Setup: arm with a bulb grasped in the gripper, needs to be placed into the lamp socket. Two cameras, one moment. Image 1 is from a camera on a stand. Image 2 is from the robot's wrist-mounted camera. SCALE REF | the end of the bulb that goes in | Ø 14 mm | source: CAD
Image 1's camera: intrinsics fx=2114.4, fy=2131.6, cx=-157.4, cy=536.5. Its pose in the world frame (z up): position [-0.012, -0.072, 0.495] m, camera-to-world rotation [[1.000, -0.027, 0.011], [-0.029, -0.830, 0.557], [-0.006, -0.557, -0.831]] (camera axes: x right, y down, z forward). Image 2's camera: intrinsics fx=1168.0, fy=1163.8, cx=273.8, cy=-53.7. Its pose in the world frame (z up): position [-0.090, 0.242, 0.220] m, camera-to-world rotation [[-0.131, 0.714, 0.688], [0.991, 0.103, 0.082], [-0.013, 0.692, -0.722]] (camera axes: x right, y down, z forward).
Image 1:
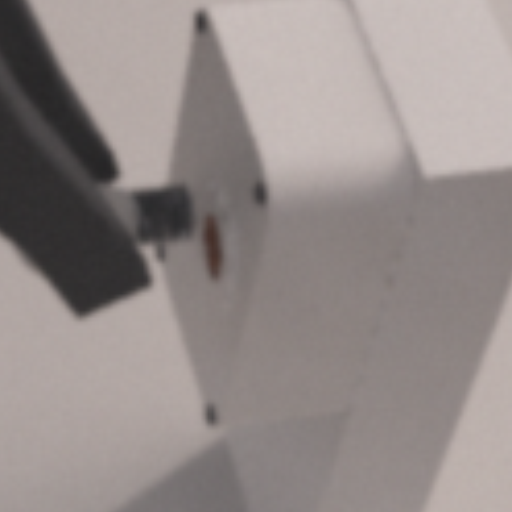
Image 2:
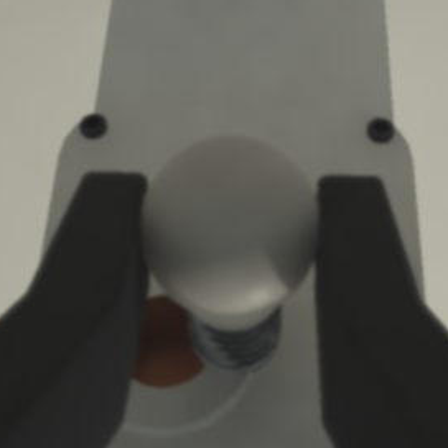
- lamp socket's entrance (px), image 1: x=212, y=247
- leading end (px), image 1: x=187, y=211
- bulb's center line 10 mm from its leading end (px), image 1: x=145, y=217
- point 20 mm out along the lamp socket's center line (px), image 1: x=126, y=257
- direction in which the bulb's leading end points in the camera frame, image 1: [0.99, -0.14, 0.08]
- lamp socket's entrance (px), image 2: x=165, y=339
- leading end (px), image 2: x=235, y=333
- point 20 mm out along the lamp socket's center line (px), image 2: x=157, y=271
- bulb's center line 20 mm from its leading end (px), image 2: x=232, y=262
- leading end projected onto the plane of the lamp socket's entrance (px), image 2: x=236, y=343
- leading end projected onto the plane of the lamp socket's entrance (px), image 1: x=201, y=210

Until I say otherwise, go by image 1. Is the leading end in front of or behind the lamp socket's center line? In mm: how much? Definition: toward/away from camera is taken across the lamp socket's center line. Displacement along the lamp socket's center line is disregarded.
6.8 mm behind

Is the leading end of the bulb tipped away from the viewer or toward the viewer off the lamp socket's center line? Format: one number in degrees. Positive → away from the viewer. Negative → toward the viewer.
0

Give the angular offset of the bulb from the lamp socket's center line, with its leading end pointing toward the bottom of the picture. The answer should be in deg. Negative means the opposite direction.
-1
